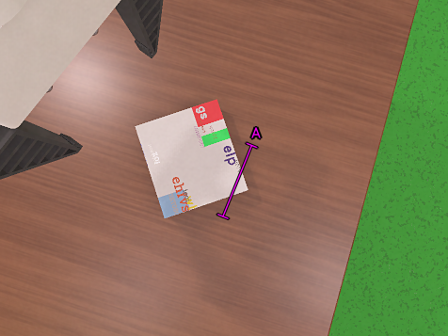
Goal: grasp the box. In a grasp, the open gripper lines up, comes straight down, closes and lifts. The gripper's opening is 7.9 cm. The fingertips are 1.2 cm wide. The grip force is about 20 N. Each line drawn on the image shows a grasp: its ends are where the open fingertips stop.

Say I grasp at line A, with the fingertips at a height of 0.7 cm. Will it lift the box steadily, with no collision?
No
